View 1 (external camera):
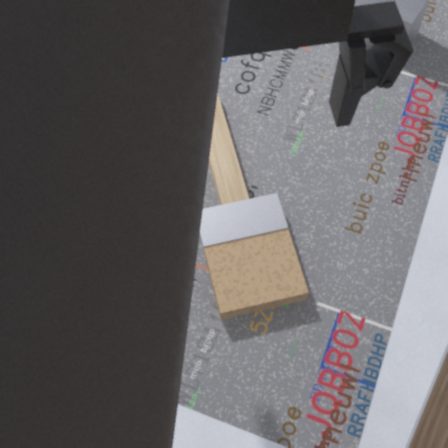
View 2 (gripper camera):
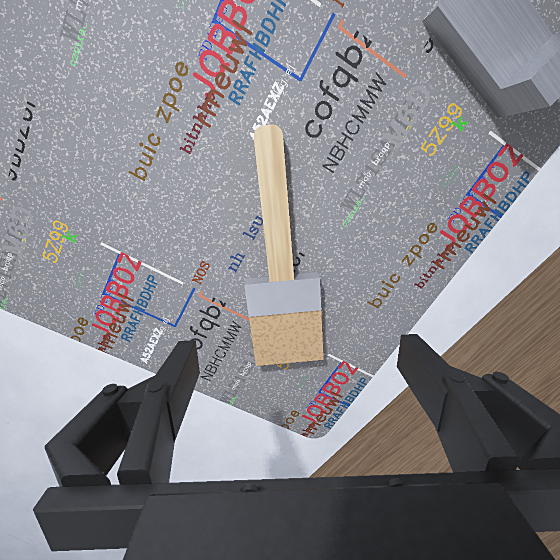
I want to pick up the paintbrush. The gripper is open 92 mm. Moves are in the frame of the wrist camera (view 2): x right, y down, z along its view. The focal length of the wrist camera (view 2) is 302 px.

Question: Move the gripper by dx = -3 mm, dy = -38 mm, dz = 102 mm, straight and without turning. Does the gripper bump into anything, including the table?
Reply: Yes.
